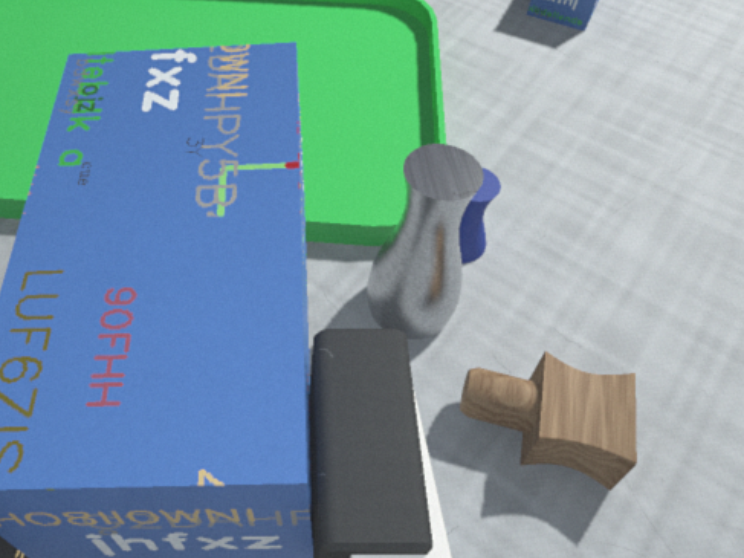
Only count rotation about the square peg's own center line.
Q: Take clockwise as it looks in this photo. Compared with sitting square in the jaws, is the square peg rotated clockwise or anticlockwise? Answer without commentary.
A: Anticlockwise
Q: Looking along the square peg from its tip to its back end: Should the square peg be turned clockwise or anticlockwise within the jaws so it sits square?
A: Anticlockwise
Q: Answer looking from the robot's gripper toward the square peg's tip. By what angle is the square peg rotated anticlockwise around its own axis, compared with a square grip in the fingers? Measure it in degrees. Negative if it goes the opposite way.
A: 4
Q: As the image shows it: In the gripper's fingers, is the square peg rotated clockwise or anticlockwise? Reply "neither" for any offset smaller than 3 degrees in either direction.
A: Anticlockwise
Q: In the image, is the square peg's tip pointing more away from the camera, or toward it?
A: Away
